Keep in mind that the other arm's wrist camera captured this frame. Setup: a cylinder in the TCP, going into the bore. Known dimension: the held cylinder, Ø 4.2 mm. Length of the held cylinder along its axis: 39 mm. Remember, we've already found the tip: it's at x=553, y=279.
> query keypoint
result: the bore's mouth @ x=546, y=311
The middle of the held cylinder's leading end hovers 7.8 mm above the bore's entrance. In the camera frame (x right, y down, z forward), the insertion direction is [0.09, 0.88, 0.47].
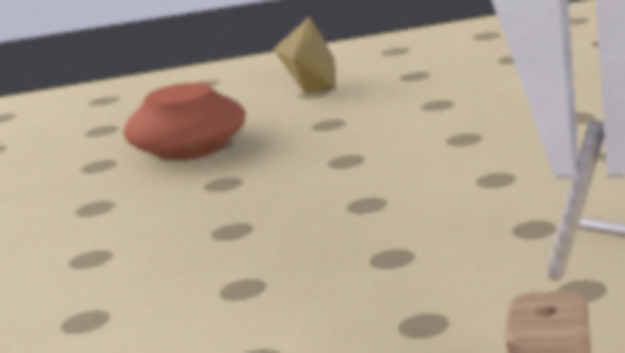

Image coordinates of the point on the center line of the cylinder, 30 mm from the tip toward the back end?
x=587, y=162
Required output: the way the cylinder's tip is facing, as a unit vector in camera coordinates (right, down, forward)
[-0.22, 0.84, 0.50]
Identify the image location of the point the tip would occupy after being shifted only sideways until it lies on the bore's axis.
x=543, y=281
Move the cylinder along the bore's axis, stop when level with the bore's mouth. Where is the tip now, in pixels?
x=556, y=309
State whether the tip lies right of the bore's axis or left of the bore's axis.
right
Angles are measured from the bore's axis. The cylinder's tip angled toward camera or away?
away
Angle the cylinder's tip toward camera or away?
toward
